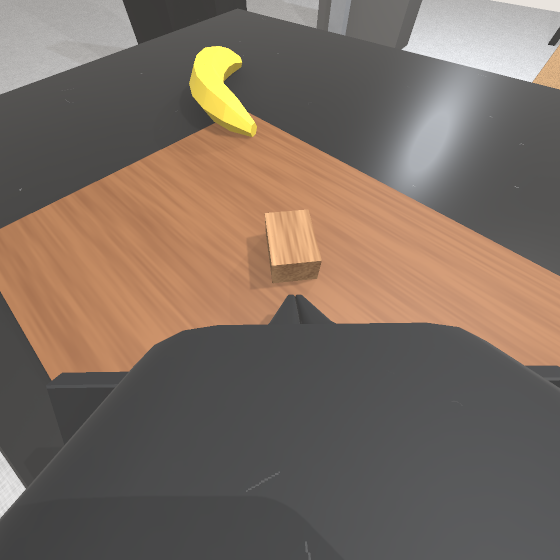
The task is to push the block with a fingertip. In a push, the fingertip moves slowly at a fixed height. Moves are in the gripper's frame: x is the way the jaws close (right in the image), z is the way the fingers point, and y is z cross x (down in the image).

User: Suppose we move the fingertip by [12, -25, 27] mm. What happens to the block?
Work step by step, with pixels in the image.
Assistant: The push goes from [294, 309] to [311, 253].
In the image, it goes mostly up.
The center of mass is at [290, 245].
The push's line passes right of the center of mass.
Pushing up, right of the center of mass, turns it counterclockwise.
Answer: It slides, and turns counterclockwise by about 25° (seen from above).
